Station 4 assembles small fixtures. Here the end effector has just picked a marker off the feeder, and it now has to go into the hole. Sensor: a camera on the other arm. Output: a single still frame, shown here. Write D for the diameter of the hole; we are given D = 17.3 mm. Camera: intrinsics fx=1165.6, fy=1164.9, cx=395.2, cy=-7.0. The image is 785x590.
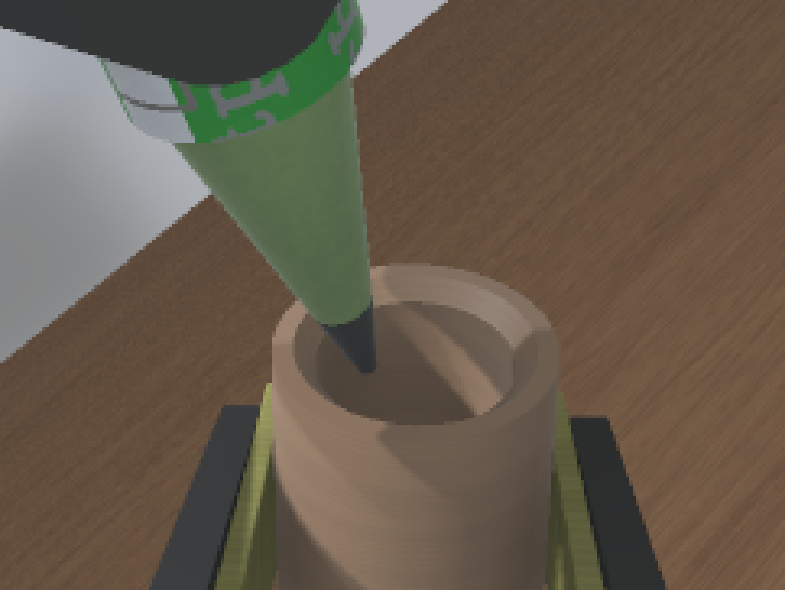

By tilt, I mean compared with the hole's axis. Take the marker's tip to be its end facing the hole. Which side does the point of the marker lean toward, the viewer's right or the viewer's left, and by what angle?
The viewer's right, 15°

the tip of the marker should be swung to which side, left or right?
left

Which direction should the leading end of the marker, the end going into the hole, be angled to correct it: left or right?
left

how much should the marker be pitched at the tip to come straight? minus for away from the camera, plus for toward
+14°

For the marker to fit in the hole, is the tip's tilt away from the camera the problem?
Yes

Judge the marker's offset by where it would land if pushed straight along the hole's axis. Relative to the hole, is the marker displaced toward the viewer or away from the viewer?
Toward the viewer

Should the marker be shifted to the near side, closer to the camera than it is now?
No

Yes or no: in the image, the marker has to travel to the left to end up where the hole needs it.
No

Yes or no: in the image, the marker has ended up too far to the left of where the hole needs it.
Yes
